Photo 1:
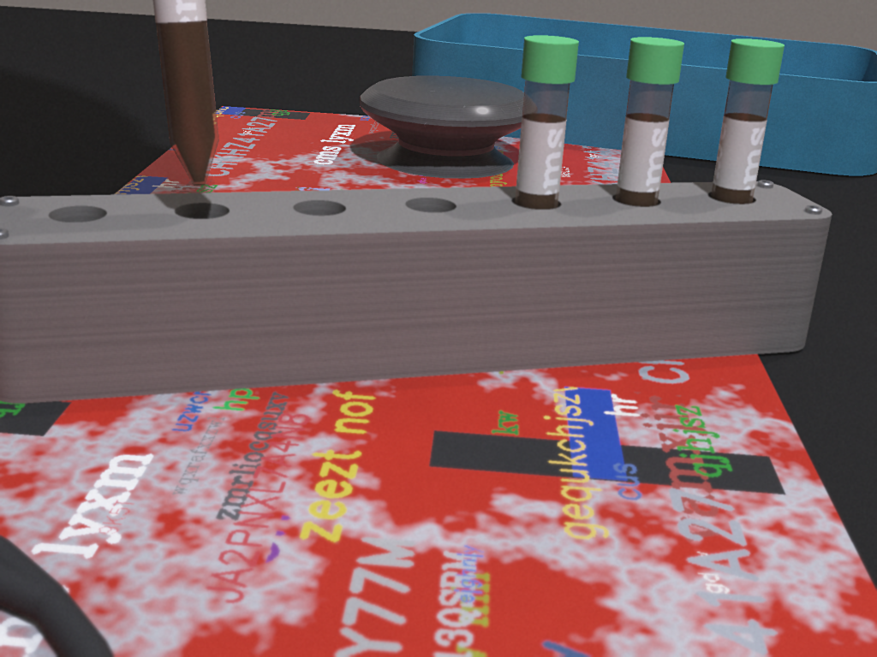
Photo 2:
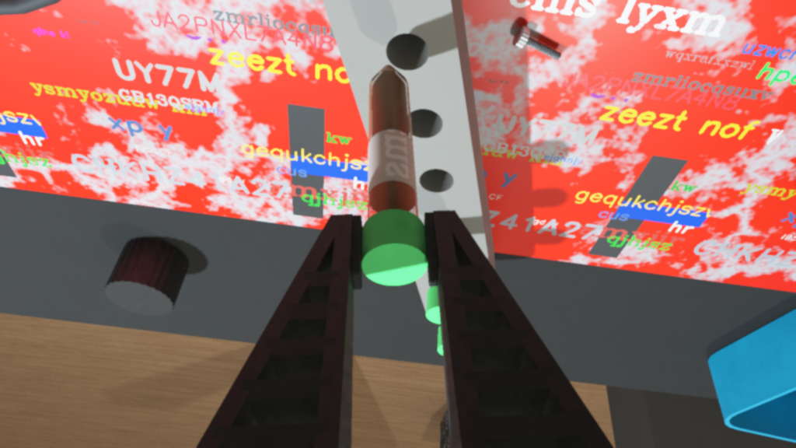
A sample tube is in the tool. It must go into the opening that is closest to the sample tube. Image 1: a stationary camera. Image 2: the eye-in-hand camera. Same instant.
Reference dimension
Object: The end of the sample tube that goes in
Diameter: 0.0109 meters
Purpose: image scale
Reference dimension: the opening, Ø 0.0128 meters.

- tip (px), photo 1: (199, 184)
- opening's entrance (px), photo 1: (202, 210)
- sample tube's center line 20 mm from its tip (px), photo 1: (189, 96)
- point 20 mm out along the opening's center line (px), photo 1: (199, 127)
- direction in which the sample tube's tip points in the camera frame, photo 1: [0.04, 0.95, 0.30]
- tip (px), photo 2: (388, 68)
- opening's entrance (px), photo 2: (407, 52)
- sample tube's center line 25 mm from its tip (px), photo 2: (389, 120)
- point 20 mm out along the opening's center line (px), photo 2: (402, 95)
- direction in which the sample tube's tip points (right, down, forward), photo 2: [-0.03, -0.72, 0.69]
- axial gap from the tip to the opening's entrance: 8 mm
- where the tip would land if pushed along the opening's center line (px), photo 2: (390, 52)
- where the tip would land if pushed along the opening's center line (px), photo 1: (200, 217)
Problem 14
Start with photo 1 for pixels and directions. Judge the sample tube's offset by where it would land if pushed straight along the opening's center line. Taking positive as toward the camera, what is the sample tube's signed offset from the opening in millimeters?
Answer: +5 mm
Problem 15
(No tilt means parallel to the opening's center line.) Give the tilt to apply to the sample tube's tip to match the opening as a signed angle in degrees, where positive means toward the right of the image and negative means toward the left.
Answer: -4.1°
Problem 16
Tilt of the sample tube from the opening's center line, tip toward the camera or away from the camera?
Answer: toward
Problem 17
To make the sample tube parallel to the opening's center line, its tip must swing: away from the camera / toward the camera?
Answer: away
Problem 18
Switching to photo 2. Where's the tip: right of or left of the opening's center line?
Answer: left
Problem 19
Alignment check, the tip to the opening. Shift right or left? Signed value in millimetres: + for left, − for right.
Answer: -5
